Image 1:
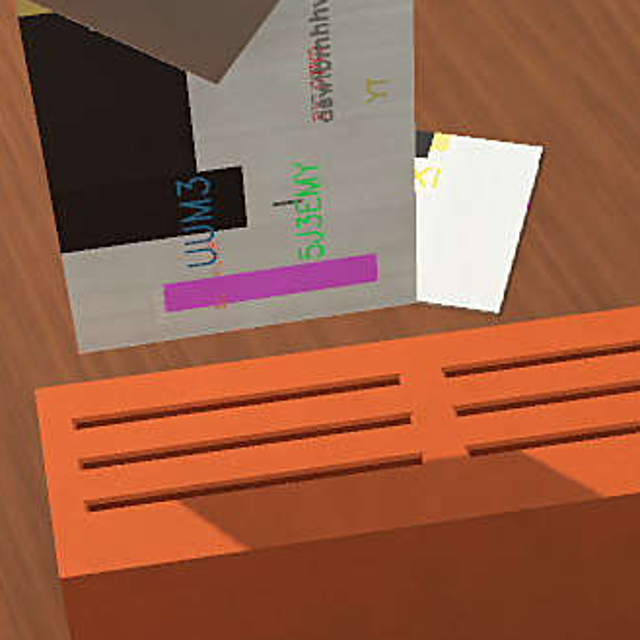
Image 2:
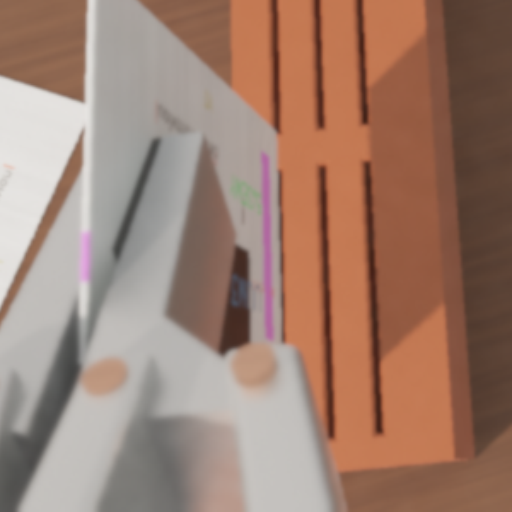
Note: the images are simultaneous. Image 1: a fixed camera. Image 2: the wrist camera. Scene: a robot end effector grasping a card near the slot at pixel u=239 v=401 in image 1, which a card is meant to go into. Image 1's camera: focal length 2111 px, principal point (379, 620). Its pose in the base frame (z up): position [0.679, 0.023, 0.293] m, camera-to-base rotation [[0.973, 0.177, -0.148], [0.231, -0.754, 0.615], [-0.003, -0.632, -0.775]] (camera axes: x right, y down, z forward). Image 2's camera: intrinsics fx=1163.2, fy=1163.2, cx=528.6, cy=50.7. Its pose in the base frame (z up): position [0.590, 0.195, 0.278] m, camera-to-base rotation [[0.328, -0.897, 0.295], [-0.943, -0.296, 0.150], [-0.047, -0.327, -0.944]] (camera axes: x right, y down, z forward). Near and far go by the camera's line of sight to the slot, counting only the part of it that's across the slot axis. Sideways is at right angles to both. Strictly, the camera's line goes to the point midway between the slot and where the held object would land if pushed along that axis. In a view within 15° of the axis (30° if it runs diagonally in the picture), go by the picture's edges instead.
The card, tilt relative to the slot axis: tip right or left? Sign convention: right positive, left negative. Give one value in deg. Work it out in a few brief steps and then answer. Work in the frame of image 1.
Tip at (249, 327)
30 mm back along its center line: (234, 175)
If it were straight, that would be at (239, 176)
The difference has a component of 4.3 px left
At about 6.81 px/mm, that's 4.3 / 6.81 = 0.6 mm
Its rear end leans asin(0.6 / 30) = 1° that way, so its tip points right
So: 1

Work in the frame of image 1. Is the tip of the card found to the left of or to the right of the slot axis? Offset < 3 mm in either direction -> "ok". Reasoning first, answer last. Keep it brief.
Tip at (249, 327), slot at (239, 401)
Gap along the axis ≈ 20.8 mm
Pushed straight in, it lands at (255, 419)
Its miss has a component of 14.6 px right
Scale that way ≈ 6.02 px/mm
Offset = 14.6 / 6.02 = 2.4 mm
So: ok

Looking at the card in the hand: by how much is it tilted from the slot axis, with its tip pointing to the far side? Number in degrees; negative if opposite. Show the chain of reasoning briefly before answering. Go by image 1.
Tip at (249, 327)
30 mm back along its center line: (234, 175)
If it were straight, that would be at (239, 176)
The difference has a component of 0.4 px to the far side
At about 4.36 px/mm, that's 0.4 / 4.36 = 0.1 mm
Its rear end leans asin(0.1 / 30) = 0° that way
So: 0

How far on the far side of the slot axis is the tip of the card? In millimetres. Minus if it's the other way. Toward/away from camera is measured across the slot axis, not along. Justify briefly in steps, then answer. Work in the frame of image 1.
Image 1: tip at (249, 327), slot at (239, 401)
Image 2: tip at (278, 273), slot at (280, 300)
Let g be the gap along the axis, d the offset away from image 1's camera, and s the offset to the right in image 1
s ≈ 2.4 mm
In image 1 it looks 11.5 mm out along the axis: 0.71 g + 0.7 d = 11.5
In image 2 it looks 2.7 mm out along the axis: 0.28 g + 0.87 d + 0.4 s = 2.7
Solving: g = 20.8 mm, d = -4.7 mm
So: -4.7
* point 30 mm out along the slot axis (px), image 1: (229, 264)
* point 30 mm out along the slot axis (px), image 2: (238, 279)
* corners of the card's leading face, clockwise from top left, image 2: (272, 139), (277, 138), (284, 417), (279, 418)
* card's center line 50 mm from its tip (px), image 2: (189, 229)
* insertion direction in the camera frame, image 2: [0.05, 0.33, 0.94]
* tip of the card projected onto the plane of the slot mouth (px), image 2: (303, 288)
